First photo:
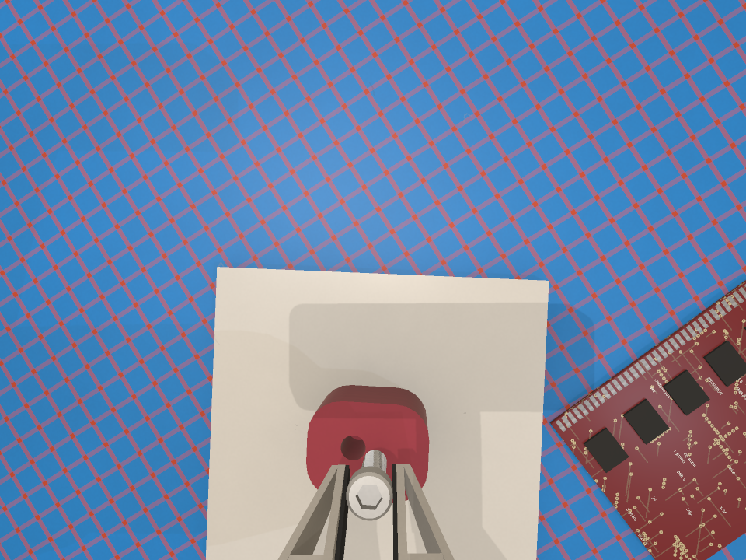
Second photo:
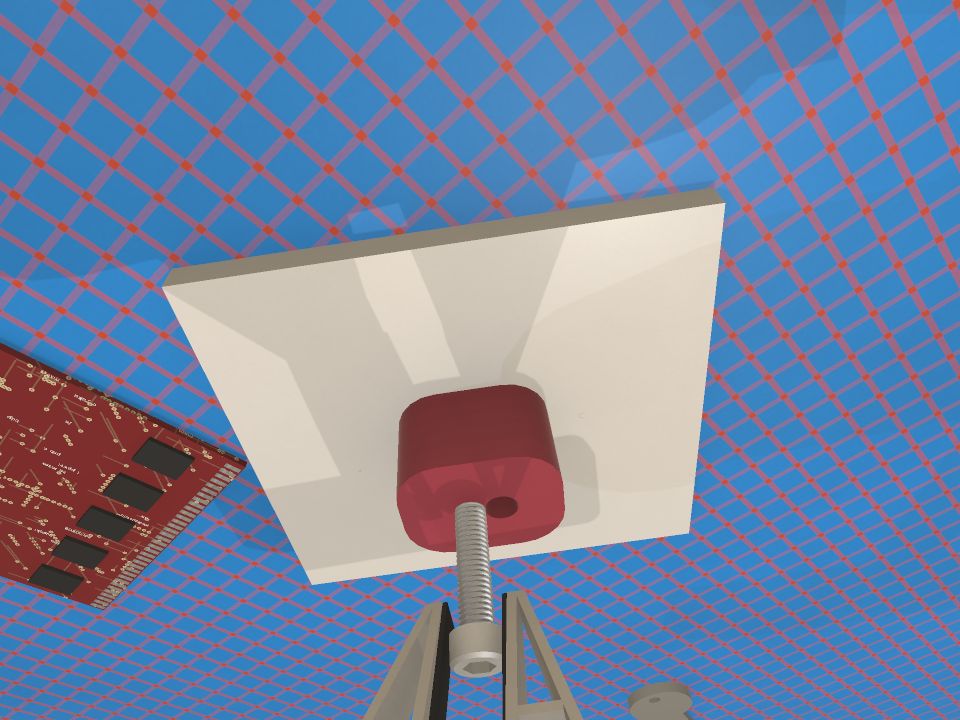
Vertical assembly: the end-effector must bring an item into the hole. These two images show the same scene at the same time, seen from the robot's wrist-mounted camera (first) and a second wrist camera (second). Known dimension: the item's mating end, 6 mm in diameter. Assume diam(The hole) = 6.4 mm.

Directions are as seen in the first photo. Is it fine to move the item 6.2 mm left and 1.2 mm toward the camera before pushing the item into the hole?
Not yet. Swing the item's tail end 6° away from the camera, pivoting on its tip. Then make that move, and guide it straight in.
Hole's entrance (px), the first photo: (353, 447)
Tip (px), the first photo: (375, 461)
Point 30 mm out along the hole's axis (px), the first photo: (336, 498)
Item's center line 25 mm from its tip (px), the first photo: (370, 491)
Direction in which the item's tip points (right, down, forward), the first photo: [0.04, 0.10, 0.99]
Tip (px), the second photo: (470, 509)
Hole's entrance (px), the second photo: (501, 507)
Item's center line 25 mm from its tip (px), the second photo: (478, 644)
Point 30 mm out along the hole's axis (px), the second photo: (520, 660)
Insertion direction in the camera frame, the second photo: [-0.07, -0.62, 0.78]
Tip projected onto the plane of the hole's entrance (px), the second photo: (469, 503)
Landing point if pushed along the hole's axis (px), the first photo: (375, 459)
